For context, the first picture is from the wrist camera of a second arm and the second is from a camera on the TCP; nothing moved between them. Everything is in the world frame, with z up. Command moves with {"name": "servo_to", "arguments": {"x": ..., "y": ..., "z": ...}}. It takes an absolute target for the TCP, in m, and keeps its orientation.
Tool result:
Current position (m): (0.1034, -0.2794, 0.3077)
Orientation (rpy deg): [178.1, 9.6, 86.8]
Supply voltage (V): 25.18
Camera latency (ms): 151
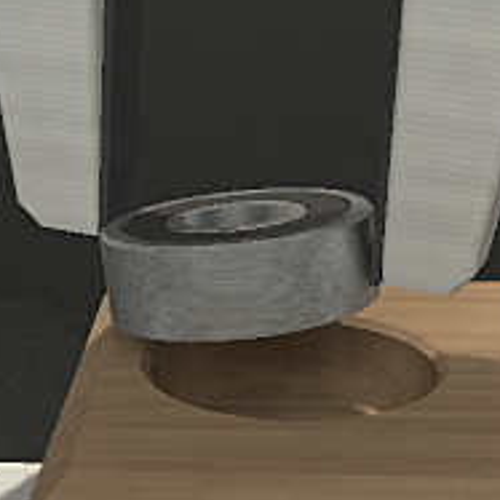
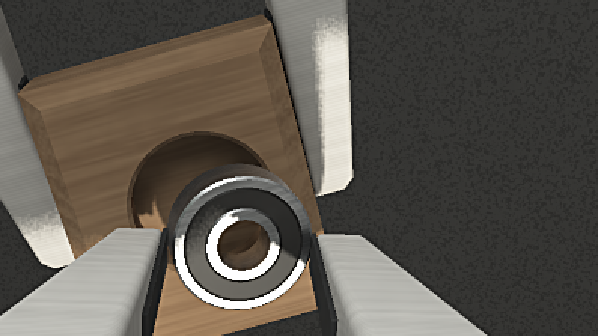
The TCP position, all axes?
(0.1034, -0.2794, 0.3077)
